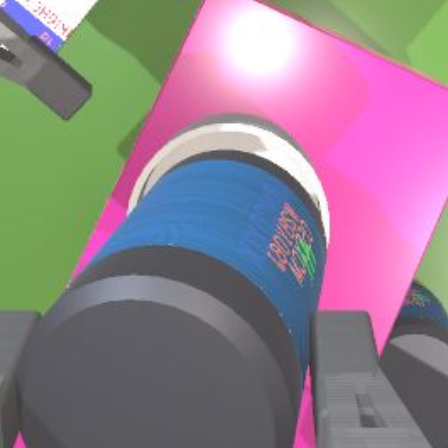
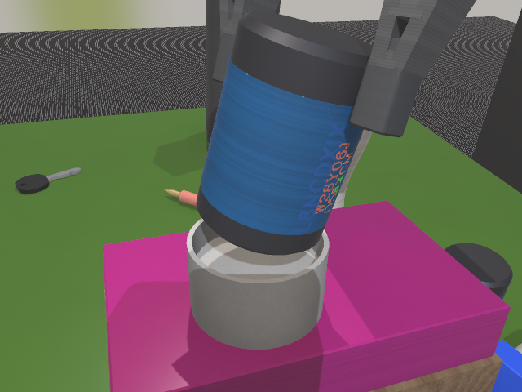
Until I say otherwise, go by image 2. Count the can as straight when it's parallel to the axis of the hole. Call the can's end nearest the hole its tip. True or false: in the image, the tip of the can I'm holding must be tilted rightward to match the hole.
True

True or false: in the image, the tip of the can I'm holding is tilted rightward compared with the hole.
False

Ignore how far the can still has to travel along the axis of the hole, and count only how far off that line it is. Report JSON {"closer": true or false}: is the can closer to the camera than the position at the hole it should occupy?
{"closer": false}

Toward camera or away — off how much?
1.5 mm away from the camera.

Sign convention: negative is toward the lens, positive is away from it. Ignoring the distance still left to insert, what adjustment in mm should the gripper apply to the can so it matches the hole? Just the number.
-1.5
